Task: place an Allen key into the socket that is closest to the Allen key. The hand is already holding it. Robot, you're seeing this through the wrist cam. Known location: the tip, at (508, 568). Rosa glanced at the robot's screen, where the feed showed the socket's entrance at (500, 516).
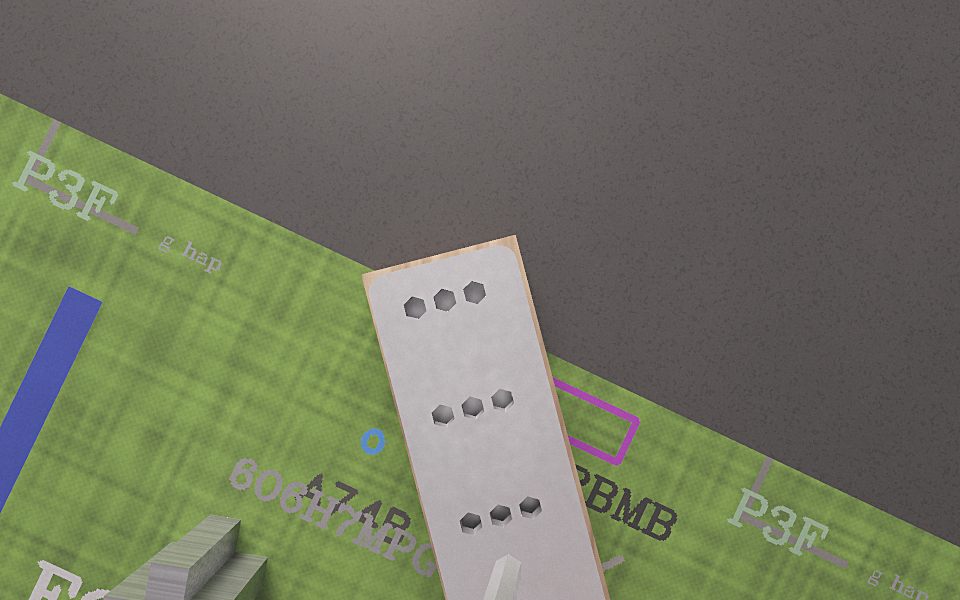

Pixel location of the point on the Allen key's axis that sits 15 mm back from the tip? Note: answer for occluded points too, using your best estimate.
(501, 593)
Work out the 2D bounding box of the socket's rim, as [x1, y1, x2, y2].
[489, 504, 512, 527]
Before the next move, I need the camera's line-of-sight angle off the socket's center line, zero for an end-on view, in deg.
21°
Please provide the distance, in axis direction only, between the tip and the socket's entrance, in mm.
35.4 mm
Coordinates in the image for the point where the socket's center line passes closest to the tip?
(508, 565)
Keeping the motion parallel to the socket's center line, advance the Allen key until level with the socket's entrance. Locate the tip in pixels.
(501, 518)
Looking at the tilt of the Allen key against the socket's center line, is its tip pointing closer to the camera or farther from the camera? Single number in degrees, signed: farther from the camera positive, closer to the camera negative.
+5
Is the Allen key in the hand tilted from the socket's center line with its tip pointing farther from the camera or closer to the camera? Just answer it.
Farther
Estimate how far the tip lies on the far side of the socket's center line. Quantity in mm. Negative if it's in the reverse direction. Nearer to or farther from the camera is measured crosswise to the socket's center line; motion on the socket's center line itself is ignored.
+0.8
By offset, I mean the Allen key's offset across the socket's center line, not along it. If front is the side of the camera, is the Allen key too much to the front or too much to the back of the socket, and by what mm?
Too much to the back, 0.8 mm.
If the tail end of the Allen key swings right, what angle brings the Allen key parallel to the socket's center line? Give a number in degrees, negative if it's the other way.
+10
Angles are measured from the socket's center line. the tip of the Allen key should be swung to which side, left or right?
left
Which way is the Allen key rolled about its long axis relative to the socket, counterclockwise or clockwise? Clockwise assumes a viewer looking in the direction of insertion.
Clockwise
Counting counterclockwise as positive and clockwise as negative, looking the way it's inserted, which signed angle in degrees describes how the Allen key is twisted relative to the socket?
-13°
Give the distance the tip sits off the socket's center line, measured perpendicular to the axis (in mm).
0.8 mm
